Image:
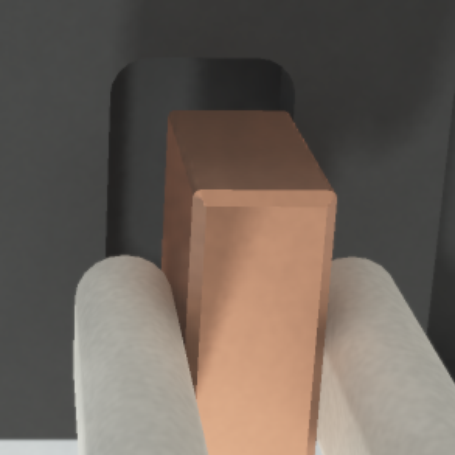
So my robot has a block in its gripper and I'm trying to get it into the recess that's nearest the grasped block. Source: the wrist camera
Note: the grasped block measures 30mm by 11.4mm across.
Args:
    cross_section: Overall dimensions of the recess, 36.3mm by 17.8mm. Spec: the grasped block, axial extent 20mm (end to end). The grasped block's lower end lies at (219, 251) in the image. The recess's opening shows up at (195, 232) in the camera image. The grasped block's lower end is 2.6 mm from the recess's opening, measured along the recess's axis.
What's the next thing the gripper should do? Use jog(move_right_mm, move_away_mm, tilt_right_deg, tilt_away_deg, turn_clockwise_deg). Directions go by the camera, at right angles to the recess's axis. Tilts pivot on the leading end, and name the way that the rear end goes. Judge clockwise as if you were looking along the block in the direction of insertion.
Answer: jog(-1.7, -1.4, 0, 0, 0)
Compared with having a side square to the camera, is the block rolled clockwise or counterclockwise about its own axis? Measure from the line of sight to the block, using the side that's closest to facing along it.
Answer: Clockwise
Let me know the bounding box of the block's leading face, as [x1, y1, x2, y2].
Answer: [163, 114, 279, 380]
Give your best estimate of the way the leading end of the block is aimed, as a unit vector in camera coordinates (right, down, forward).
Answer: [-0.01, -0.28, 0.96]
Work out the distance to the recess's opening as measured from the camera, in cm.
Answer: 12.2 cm
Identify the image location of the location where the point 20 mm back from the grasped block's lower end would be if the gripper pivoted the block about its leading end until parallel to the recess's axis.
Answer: (255, 365)
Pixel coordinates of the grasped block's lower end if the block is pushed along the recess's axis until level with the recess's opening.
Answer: (215, 239)
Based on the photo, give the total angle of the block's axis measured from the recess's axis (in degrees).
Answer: 0°
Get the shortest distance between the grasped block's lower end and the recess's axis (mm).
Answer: 2 mm
